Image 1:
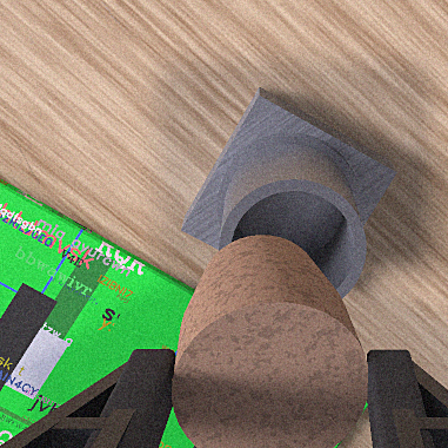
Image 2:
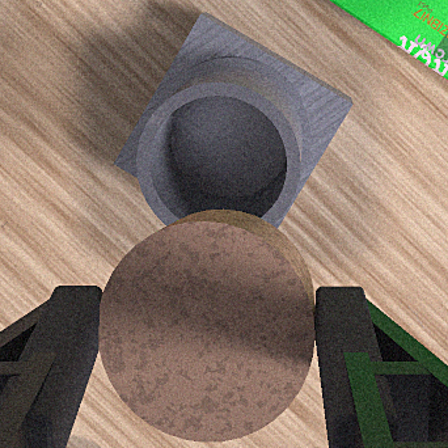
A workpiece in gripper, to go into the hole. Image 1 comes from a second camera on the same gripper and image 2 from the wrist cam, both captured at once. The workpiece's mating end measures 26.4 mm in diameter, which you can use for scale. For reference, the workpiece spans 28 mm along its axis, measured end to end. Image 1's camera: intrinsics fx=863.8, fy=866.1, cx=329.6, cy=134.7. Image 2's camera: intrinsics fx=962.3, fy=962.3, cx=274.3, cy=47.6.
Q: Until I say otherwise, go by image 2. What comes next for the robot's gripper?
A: Swing the workpiece's rear end 3.6° right and 5.2° toward the bottom of the picture, pivoting on its leading end. Move the workpiece 6.8 mm left and 9.5 mm toward the top of the picture. Then guide it straight in.
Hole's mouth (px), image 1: (293, 250)
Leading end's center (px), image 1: (260, 288)
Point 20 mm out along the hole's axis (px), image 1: (296, 287)
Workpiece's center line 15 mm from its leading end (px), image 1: (265, 337)
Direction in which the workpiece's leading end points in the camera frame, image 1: [-0.13, -0.33, 0.93]
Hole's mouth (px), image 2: (218, 164)
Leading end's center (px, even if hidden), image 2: (236, 279)
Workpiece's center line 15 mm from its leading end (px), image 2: (221, 304)
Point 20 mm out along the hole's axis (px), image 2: (207, 187)
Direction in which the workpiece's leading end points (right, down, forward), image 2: [0.10, 0.00, 0.99]
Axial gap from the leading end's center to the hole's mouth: 41.1 mm
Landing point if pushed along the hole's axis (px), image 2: (252, 211)
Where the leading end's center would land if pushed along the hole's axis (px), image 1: (261, 209)

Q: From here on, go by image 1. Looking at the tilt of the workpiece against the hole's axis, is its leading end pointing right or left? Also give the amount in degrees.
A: 3.5° left
